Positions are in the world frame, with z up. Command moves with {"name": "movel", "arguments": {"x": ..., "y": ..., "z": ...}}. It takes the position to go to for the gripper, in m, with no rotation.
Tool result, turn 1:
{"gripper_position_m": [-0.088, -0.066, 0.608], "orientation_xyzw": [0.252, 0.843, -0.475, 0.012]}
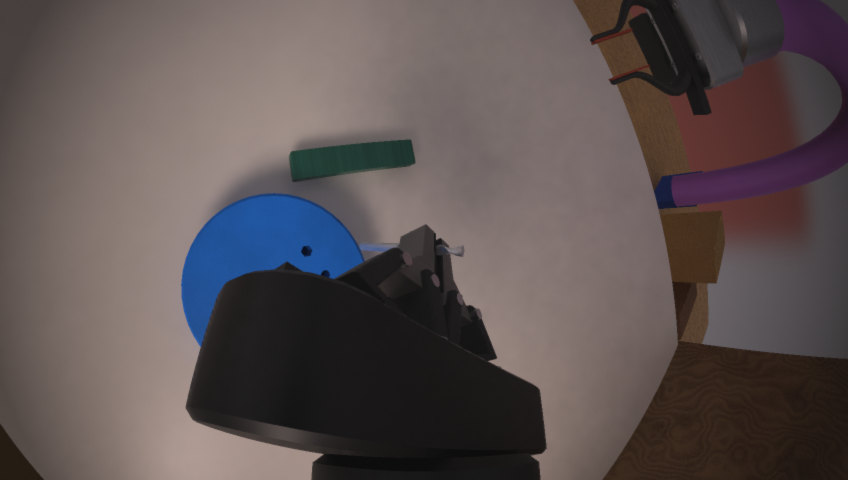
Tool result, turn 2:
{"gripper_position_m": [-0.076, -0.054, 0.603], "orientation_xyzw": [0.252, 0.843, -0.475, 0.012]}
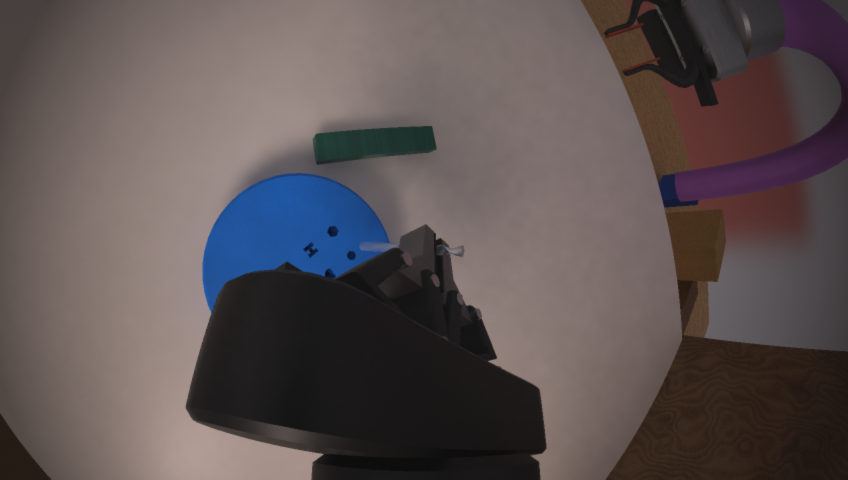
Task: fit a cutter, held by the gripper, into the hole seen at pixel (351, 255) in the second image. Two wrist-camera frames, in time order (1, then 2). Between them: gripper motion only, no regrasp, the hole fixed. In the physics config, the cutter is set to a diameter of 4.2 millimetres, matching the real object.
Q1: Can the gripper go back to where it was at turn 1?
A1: {"name": "movel", "arguments": {"x": -0.088, "y": -0.066, "z": 0.608}}
